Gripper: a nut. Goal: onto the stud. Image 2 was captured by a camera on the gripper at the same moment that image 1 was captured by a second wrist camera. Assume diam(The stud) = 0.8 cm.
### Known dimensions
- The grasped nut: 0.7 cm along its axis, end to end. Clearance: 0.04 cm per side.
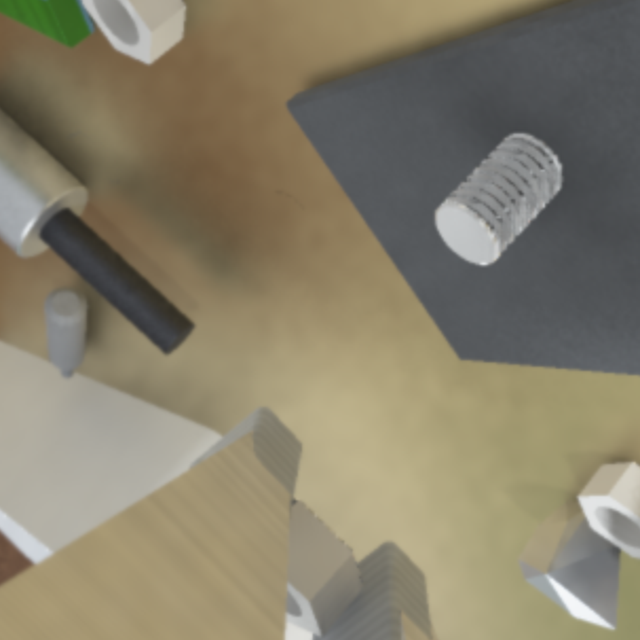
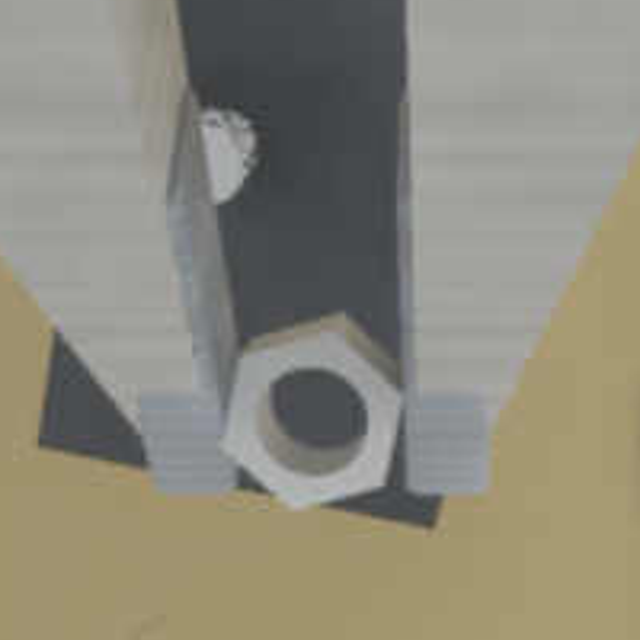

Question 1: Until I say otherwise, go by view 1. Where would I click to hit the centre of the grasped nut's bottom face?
(314, 538)

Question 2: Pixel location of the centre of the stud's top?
(464, 236)

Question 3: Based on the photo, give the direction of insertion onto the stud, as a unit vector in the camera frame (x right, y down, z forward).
[0.63, -0.68, 0.37]

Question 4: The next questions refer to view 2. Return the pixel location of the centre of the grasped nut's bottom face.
(323, 398)

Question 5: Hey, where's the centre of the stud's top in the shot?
(202, 166)

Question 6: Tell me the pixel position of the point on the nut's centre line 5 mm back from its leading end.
(315, 415)

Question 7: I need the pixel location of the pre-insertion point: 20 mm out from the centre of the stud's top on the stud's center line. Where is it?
(167, 210)

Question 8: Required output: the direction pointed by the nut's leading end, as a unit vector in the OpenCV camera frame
[0.05, -0.25, 0.97]

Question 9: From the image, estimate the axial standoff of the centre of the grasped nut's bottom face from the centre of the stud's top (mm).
29 mm

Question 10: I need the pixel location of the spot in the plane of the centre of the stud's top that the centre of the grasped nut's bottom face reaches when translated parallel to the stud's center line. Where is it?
(344, 303)

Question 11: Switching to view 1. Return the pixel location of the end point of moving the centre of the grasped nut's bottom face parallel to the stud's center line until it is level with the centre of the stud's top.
(478, 350)

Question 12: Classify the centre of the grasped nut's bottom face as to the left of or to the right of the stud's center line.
right

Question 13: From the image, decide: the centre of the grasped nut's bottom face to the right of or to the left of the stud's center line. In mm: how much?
right, 9 mm

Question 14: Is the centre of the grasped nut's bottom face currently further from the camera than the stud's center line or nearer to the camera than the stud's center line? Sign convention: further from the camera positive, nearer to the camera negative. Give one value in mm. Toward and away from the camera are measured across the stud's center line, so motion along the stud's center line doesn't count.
17

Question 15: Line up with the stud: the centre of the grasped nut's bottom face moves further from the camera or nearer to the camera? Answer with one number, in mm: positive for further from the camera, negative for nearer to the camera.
-17

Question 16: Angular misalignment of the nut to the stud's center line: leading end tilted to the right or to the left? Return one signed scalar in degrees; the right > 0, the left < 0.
2

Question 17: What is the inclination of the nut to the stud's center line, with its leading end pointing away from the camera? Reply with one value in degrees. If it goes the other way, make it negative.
4

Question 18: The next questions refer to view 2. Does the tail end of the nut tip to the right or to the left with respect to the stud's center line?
left

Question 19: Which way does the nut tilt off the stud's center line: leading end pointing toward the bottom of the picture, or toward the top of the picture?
down
